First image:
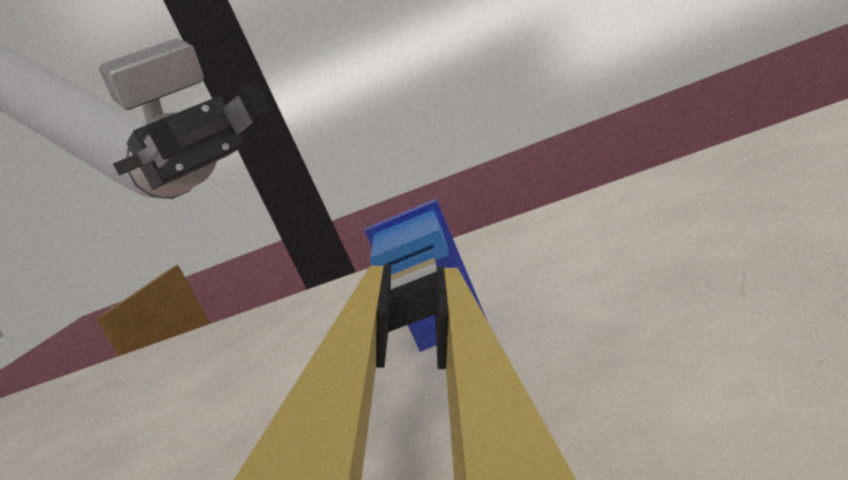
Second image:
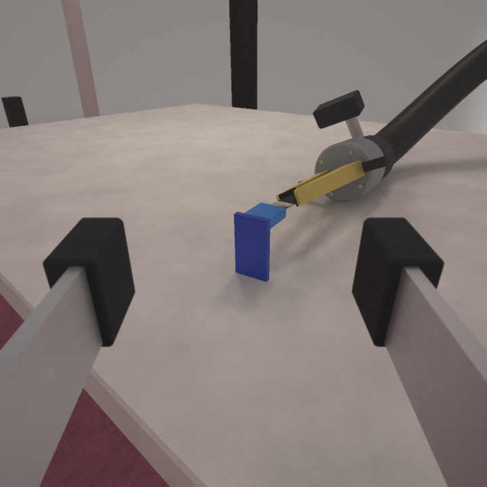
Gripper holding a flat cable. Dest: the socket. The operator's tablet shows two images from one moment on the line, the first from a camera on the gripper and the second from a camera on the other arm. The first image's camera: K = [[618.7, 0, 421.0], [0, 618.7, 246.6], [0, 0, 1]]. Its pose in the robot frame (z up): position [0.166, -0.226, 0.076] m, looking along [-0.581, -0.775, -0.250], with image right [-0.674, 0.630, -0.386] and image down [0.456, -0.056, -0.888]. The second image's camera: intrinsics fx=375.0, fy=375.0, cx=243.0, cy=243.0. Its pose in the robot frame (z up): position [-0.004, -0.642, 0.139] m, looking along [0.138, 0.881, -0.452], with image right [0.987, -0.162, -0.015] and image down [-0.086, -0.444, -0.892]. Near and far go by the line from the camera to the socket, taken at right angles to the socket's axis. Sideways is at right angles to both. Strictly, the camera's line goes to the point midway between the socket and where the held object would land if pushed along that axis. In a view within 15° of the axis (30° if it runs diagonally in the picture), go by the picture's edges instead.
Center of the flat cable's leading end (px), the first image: [410, 268]
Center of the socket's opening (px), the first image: [409, 256]
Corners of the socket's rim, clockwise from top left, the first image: [385, 264], [432, 244], [434, 248], [386, 268]
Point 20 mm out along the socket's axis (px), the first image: [410, 276]
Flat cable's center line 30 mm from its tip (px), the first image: [413, 314]
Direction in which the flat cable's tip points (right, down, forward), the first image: [-0.04, -0.33, 0.94]
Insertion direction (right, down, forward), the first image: [-0.04, -0.26, 0.97]
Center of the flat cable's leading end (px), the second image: [279, 205]
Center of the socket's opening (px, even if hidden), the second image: [272, 209]
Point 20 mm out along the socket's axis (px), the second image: [284, 202]
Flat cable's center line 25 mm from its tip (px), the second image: [293, 198]
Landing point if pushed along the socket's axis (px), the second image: [272, 210]
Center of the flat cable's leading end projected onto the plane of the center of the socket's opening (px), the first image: [409, 257]

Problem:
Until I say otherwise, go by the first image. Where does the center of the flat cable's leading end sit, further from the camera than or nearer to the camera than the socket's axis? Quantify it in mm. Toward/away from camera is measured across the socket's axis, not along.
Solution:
Further, 0.2 mm

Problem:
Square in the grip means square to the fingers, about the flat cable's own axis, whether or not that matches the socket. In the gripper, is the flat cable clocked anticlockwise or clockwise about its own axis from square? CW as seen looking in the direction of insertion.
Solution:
Anticlockwise

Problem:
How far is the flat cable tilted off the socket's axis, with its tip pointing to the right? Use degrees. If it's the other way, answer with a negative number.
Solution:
0

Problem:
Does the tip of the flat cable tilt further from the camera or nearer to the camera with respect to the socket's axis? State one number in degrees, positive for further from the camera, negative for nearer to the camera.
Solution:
-5

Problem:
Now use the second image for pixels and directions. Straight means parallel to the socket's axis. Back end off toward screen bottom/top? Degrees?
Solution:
Toward screen bottom, 4°

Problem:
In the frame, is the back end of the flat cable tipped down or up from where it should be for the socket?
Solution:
down
